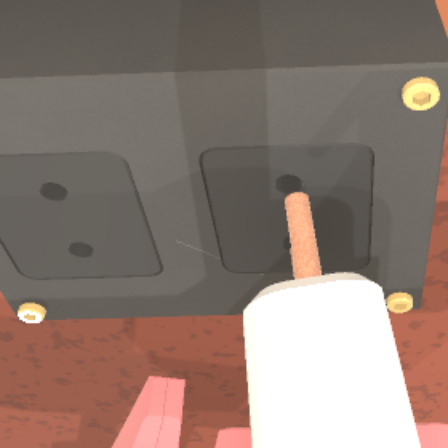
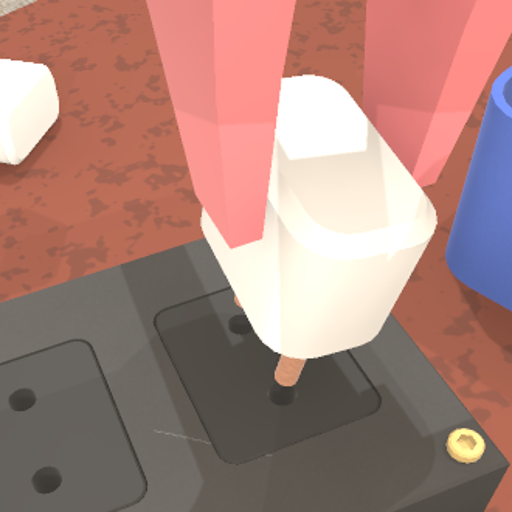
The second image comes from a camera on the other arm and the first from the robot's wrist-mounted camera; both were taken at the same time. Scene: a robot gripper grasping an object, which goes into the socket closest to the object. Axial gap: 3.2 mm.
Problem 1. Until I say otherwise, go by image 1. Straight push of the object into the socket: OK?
Not yet. Tilt the object's back end 8° left and 7° toward the camera, pivoting on its tip. Move the object 0.0014 m left and 0.0018 m away from the camera. Then push it straight in.

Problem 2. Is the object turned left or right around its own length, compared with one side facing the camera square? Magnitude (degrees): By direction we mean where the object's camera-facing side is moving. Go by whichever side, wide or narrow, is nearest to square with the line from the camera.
2° right
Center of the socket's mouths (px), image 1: (291, 215)
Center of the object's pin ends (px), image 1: (298, 222)
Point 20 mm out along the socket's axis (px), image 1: (289, 308)
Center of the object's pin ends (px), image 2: (264, 338)
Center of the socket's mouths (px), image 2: (260, 357)
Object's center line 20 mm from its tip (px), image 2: (287, 269)
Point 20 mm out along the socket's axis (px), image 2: (262, 285)
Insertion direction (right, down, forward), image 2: [0.07, 0.61, 0.79]
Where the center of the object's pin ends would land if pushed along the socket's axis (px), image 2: (264, 349)
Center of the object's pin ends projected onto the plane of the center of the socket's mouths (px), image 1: (298, 209)
